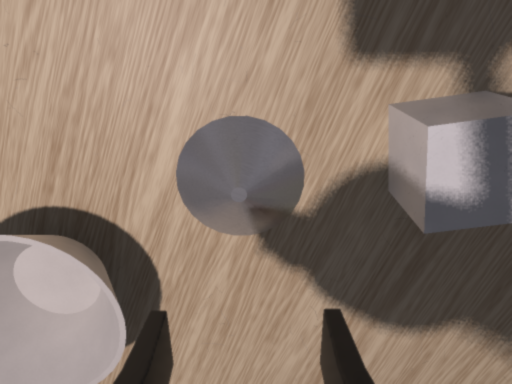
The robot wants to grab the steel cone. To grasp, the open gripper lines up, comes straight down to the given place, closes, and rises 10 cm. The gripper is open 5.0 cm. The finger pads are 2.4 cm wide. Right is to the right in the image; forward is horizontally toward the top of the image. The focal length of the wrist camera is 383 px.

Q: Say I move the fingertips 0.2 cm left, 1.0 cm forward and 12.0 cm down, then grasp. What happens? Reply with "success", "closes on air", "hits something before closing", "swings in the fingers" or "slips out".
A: hits something before closing
